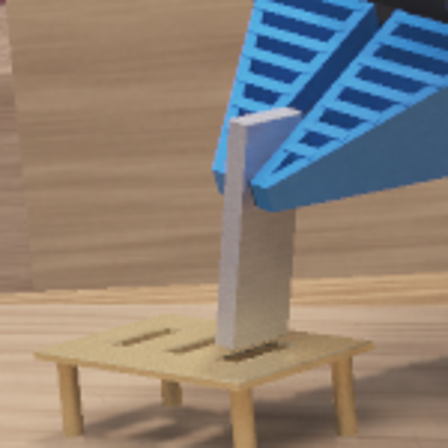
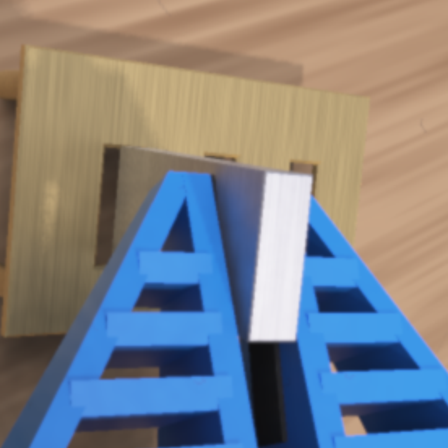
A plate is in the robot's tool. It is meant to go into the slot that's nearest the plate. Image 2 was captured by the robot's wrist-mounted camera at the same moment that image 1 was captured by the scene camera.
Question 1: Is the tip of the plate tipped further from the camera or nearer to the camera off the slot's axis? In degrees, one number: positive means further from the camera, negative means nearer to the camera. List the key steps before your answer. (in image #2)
If it were straight, the plate would be seen about 29° from end-on
It's seen about 18° from end-on
Its rear end leans 29 - 18 = 11° nearer to the camera, so its tip points further from the camera
So: 11
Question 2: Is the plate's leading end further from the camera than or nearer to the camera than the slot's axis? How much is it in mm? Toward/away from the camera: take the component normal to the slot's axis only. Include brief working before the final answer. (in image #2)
Image #2: tip at (133, 203), slot at (120, 207)
Image #1: tip at (251, 339), slot at (257, 351)
Let g be the gap along the axis, d the offset away from image #2's camera, and s the offset downward in image #2
s ≈ -1.1 mm
In image #2 it looks 1.7 mm out along the axis: 0.48 g + 0.88 d + 0.01 s = 1.7
In image #1 it looks 3.0 mm out along the axis: 0.98 g + 0.18 d + 0.12 s = 3.0
Solving: g = 3.2 mm, d = 0.2 mm
So: 0.2 mm further
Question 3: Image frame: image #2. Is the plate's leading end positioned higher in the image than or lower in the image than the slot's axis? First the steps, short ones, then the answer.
Tip at (133, 203), slot at (120, 207)
Gap along the axis ≈ 3.1 mm
Pushed straight in, it lands at (123, 201)
Its miss has a component of 7.0 px toward the top of the picture
Scale that way ≈ 6.24 px/mm
Offset = 7.0 / 6.24 = 1.1 mm
So: higher
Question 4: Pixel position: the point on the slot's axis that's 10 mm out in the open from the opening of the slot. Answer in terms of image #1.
(253, 308)
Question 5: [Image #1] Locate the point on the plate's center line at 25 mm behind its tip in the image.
(258, 235)
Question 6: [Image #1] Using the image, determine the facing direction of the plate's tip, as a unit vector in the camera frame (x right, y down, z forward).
[-0.04, 0.96, 0.29]
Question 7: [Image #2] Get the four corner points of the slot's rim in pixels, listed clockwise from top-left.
(106, 147), (144, 150), (134, 266), (97, 266)
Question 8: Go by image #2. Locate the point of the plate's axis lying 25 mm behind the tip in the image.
(188, 224)
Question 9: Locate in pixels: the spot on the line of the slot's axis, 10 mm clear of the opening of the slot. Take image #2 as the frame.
(151, 215)
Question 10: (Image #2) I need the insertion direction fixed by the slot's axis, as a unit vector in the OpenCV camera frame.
[-0.62, -0.14, 0.78]
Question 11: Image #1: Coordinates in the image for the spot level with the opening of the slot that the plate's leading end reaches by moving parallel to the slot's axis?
(253, 352)
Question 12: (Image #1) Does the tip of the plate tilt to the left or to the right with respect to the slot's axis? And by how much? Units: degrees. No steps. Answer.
8° left
